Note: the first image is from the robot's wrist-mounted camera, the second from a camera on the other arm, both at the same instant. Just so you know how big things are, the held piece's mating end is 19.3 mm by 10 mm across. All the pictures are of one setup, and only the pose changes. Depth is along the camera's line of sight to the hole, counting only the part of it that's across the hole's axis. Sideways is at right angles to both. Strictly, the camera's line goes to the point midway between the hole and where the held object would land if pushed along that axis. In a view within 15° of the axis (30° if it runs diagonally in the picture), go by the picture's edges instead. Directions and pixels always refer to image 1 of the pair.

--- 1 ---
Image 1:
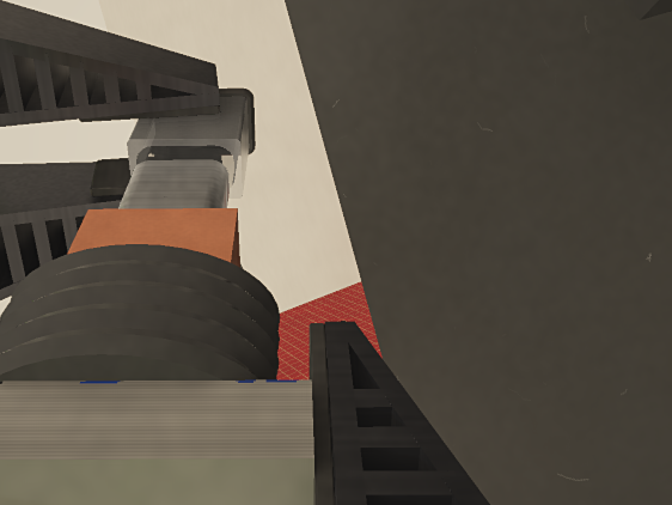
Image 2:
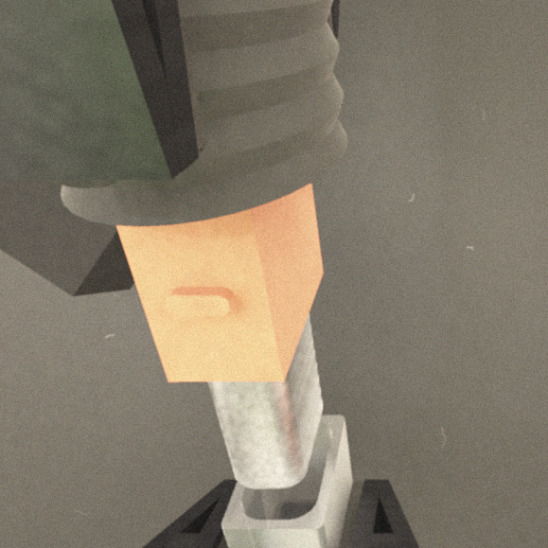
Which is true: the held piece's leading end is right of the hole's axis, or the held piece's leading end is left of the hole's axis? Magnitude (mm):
0.1 mm left
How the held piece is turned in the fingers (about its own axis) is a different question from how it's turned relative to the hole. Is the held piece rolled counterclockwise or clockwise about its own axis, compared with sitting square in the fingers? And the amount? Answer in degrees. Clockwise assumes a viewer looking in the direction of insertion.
0°
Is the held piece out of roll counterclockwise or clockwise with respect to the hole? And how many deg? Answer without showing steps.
0°
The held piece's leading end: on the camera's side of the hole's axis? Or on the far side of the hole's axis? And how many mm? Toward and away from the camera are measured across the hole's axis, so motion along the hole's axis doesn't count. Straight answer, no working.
0.2 mm to the camera's side
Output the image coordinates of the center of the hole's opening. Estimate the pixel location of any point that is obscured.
[185, 169]
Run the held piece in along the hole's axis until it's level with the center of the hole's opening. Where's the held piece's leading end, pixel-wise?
[185, 168]
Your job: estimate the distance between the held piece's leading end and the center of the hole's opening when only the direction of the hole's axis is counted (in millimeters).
5.2

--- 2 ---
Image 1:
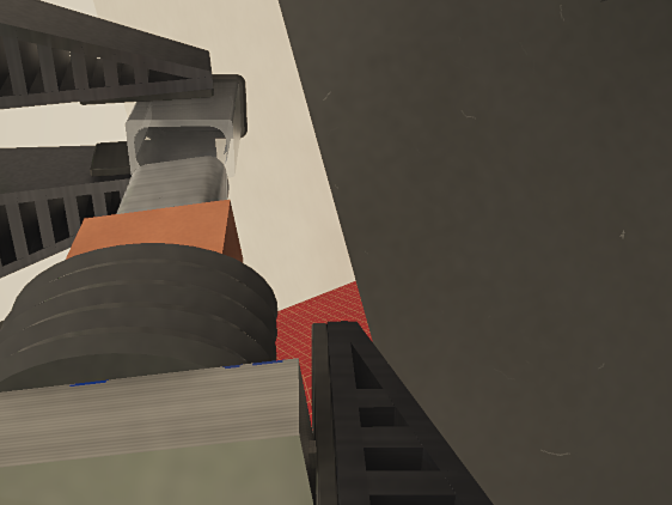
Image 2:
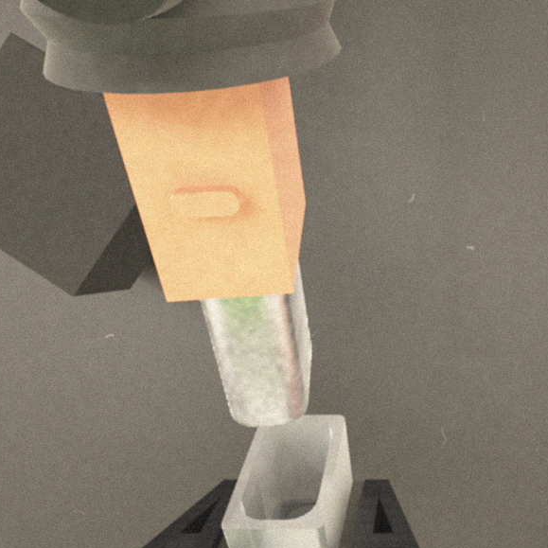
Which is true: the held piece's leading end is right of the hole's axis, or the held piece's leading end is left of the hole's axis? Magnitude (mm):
1.9 mm right
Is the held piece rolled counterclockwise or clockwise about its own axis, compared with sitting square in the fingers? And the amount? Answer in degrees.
8° counterclockwise
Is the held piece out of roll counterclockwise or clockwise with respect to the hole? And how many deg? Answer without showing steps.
8° counterclockwise
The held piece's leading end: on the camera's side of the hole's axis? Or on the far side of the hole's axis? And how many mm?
0.9 mm to the camera's side
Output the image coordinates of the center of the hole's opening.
[181, 149]
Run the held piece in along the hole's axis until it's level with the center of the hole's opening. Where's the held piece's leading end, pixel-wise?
[190, 148]
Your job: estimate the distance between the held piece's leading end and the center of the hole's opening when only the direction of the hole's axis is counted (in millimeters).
14.8

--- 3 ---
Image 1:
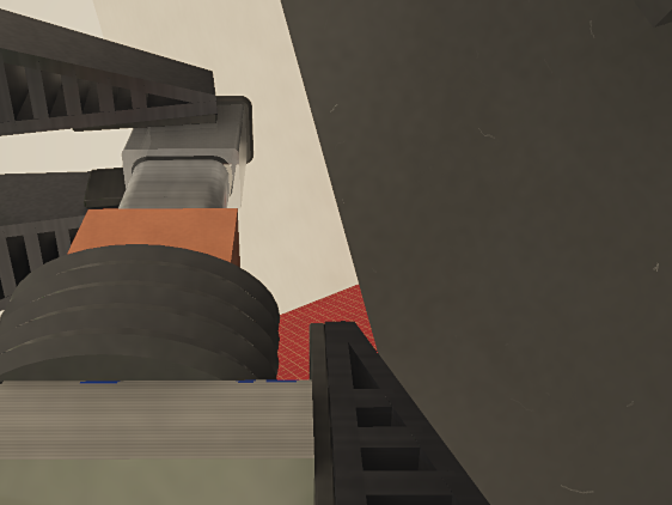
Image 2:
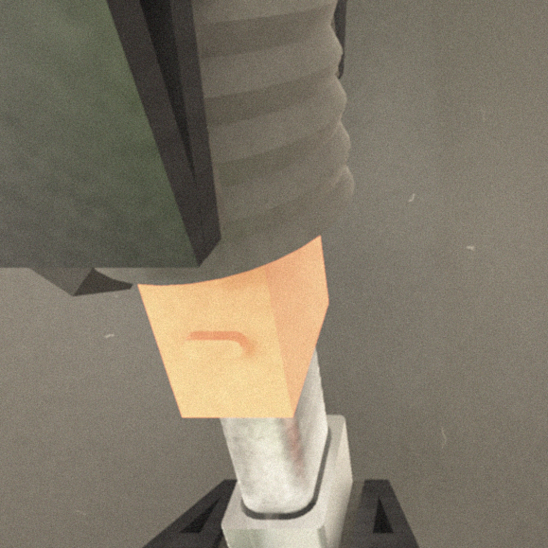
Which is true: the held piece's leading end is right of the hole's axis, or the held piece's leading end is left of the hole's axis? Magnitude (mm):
0.0 mm
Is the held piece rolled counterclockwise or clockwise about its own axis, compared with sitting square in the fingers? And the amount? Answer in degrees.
0°
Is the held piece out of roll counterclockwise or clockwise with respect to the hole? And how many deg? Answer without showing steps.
0°
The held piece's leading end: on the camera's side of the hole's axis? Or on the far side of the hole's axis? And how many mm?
0.0 mm
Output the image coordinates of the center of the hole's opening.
[182, 180]
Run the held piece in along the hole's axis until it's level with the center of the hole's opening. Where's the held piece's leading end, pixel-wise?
[182, 180]
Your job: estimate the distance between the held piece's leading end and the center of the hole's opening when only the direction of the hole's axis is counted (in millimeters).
0.1

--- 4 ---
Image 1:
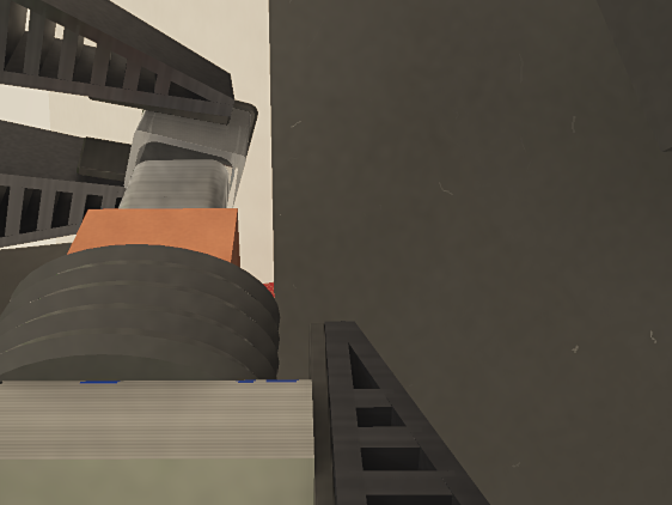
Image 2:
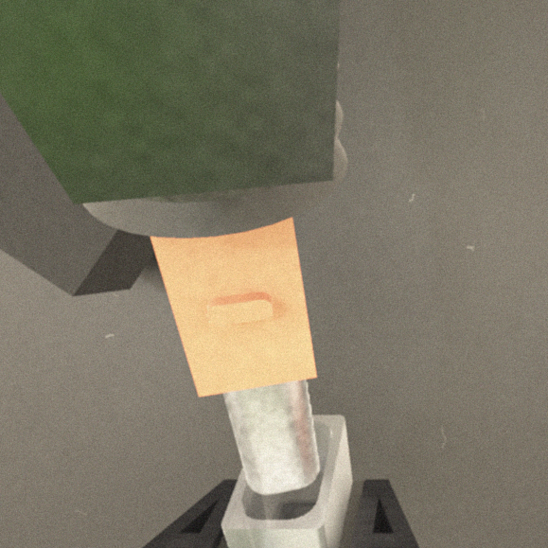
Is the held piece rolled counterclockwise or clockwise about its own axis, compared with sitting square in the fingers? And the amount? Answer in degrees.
0°
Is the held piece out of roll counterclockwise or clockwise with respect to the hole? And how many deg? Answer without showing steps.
16° counterclockwise
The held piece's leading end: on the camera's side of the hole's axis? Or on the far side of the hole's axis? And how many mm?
0.4 mm to the camera's side
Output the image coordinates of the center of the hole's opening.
[184, 172]
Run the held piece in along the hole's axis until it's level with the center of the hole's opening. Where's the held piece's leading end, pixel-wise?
[184, 170]
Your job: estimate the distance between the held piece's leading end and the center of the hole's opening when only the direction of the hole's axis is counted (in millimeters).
4.2

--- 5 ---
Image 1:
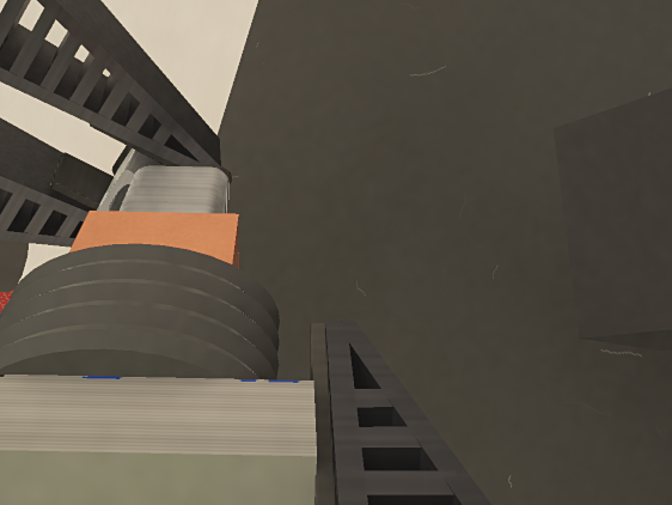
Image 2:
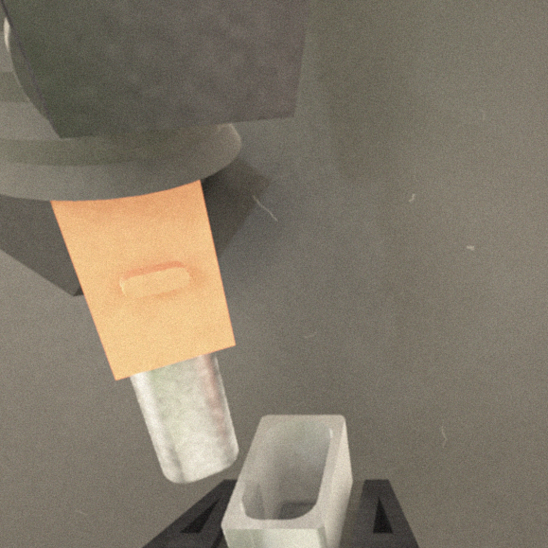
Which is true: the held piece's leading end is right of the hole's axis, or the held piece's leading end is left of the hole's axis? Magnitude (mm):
3.0 mm right
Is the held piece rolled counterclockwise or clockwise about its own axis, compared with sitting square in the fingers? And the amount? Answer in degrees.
2° clockwise
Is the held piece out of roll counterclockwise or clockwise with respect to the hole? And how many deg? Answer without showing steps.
33° counterclockwise
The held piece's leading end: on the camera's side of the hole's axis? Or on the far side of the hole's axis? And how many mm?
13.1 mm to the camera's side
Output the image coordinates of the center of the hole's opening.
[155, 220]
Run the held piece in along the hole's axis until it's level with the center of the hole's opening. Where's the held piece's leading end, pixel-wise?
[186, 173]
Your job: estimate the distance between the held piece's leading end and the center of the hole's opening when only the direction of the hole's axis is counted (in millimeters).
6.4

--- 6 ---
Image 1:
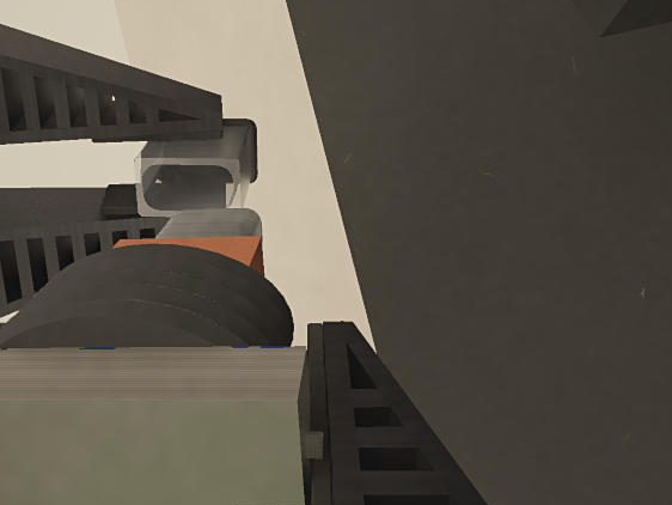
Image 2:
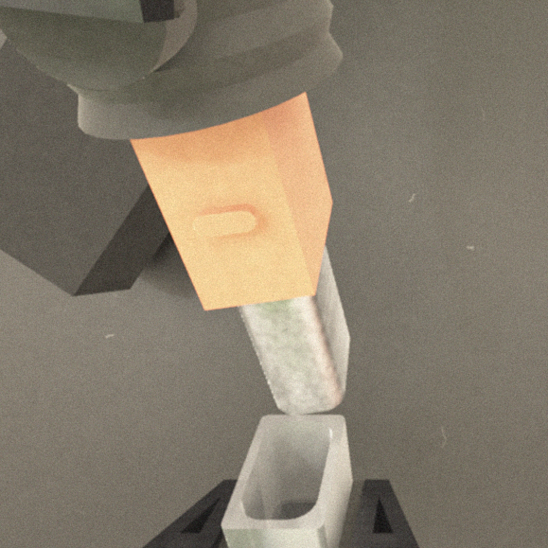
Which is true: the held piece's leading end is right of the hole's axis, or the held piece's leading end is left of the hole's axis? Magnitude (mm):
9.2 mm right
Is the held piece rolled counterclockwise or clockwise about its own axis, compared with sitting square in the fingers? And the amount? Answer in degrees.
3° counterclockwise
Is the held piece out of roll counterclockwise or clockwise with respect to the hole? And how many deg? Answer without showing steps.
4° counterclockwise
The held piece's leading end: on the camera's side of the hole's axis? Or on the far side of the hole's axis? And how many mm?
0.9 mm to the far side
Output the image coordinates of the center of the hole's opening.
[188, 188]
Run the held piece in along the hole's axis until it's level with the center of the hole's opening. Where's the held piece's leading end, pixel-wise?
[225, 206]
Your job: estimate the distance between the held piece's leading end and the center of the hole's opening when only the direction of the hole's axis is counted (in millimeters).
12.0
